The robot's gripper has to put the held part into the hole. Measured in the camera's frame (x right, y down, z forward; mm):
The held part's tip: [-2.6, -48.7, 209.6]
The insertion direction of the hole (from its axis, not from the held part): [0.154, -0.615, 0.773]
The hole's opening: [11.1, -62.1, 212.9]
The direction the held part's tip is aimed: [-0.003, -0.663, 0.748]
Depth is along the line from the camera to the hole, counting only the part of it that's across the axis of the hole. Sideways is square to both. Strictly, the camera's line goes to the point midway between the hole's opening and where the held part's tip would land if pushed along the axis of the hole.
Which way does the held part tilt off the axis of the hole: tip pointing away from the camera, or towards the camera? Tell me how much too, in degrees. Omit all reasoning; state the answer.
0°

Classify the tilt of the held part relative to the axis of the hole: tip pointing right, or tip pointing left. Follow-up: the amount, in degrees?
Left, 10°

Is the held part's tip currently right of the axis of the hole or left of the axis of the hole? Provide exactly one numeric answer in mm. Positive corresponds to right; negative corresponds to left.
-9

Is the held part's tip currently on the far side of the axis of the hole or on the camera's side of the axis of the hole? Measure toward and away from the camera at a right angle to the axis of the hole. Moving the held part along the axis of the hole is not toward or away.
Far side
